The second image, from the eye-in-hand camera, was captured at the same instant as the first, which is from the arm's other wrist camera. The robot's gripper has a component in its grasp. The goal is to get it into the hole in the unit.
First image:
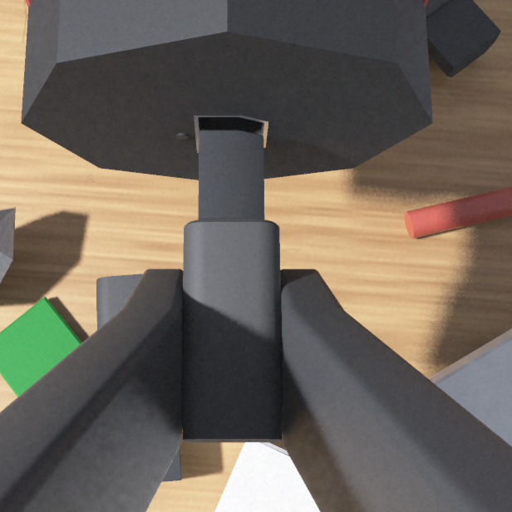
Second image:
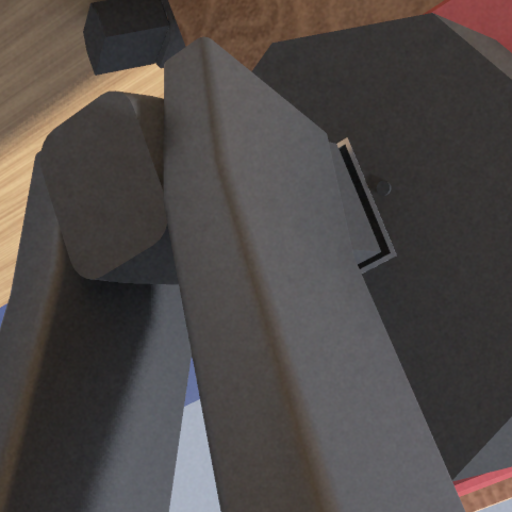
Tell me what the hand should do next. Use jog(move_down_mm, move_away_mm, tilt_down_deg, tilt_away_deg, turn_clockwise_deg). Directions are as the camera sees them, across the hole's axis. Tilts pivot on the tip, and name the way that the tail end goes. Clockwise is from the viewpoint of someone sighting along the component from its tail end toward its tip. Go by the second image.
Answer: jog(0.0, 0.0, 0, 0, 0)
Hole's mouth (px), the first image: (231, 134)
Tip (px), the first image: (231, 146)
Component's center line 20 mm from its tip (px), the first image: (231, 264)
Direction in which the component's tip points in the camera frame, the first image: [0.00, -0.96, 0.28]
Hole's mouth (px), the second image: (336, 215)
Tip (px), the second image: (329, 214)
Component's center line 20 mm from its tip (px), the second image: (246, 203)
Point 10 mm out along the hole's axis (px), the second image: (298, 210)
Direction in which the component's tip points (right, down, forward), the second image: [0.62, 0.07, 0.78]
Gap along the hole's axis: 0.0020 m
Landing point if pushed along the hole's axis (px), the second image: (336, 214)
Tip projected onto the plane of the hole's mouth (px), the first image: (231, 134)
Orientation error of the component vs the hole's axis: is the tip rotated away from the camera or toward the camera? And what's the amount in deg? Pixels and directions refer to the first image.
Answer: 0 degrees
